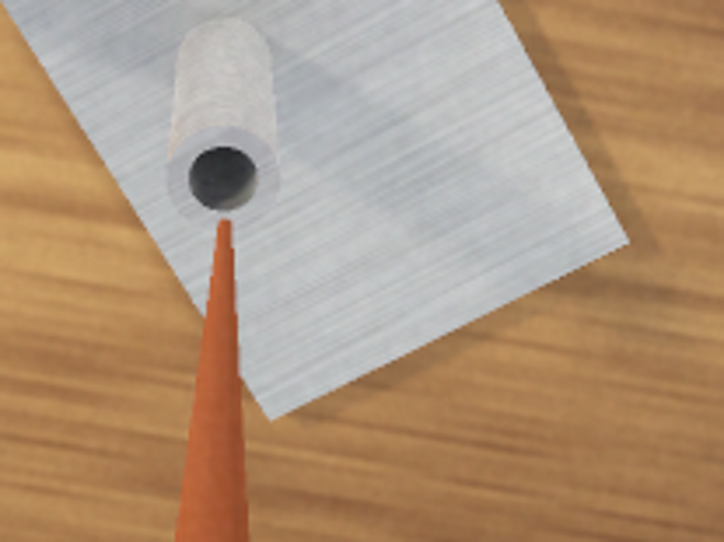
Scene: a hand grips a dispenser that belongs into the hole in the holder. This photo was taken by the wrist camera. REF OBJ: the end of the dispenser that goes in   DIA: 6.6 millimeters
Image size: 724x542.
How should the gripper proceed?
Tilt the dispenser's back end 32 deg towards the camera, pivoting on its tip. Shift the dispenser 3 mm away from the camera. Then guide it straight in.
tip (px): (225, 222)
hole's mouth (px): (223, 179)
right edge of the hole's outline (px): (258, 179)
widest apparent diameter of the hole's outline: 70 px
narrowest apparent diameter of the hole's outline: 64 px
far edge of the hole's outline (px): (223, 211)
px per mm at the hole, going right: 9.4
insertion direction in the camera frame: [0.01, -0.27, 0.96]
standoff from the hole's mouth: 17 mm
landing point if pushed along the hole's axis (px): (225, 150)
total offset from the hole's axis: 3 mm
